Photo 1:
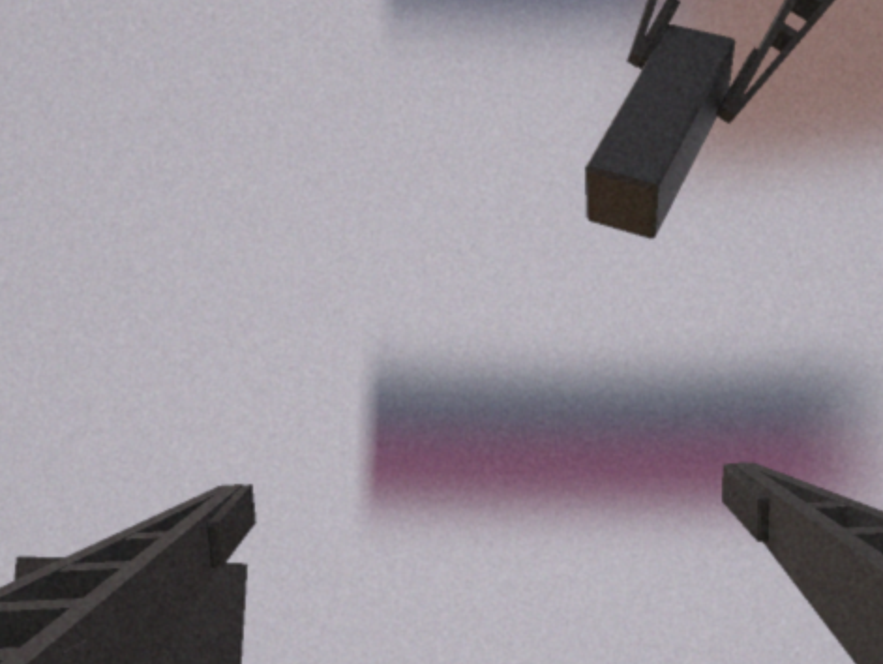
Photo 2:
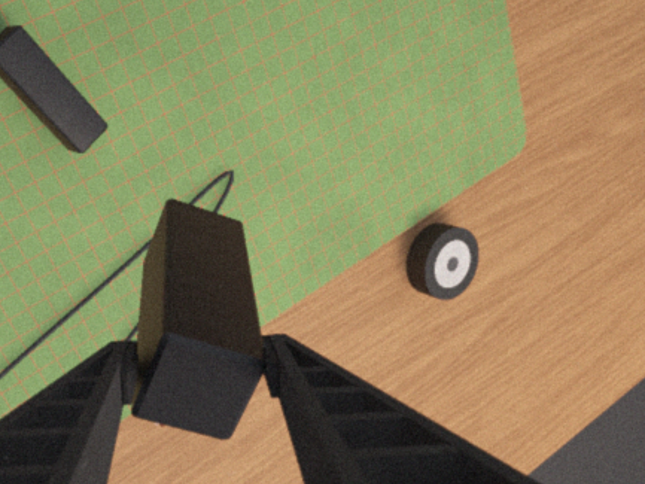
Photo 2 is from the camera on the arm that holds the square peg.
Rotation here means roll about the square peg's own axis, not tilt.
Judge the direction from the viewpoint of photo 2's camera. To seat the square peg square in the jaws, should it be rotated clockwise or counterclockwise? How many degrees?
counterclockwise, 22°
